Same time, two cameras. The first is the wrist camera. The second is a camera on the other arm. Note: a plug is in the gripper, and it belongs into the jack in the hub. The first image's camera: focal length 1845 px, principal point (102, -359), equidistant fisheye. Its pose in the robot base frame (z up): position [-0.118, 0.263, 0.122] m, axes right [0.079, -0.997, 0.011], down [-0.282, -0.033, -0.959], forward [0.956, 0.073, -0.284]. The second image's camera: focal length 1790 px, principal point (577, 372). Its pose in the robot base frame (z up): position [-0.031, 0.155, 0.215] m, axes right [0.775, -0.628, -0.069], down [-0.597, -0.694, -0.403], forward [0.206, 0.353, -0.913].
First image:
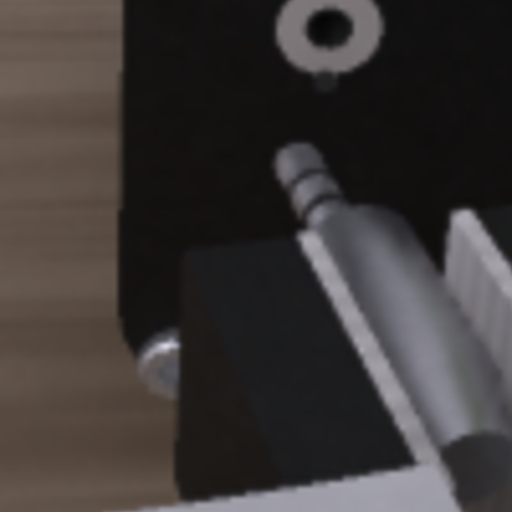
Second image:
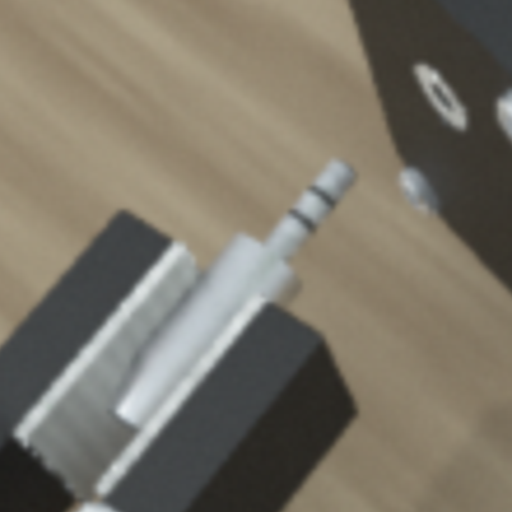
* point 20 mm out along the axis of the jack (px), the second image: (296, 206)
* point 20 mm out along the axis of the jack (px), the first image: (344, 160)
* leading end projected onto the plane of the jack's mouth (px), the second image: (431, 104)
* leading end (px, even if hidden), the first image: (294, 158)
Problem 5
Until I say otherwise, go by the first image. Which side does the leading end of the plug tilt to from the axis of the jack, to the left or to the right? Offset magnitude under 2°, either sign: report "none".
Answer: left
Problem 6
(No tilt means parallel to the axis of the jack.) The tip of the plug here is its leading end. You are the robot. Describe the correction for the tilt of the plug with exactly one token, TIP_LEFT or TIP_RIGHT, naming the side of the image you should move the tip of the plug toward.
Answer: TIP_RIGHT
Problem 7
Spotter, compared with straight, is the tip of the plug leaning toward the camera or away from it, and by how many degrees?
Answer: Toward the camera, 2°
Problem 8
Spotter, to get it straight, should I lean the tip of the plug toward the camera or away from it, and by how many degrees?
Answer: Away from the camera, 2°
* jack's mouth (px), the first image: (329, 28)
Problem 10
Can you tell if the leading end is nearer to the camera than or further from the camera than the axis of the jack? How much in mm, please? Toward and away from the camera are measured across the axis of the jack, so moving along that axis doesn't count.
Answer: further, 4.5 mm
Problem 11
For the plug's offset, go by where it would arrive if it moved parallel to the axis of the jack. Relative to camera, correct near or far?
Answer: Near
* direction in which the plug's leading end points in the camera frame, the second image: [0.57, -0.77, 0.29]
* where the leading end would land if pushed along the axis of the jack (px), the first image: (288, 80)
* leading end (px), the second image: (346, 167)
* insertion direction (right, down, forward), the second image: [0.76, -0.62, 0.21]
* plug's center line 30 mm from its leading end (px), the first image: (430, 400)
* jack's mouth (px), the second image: (441, 96)
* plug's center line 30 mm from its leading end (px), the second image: (173, 376)
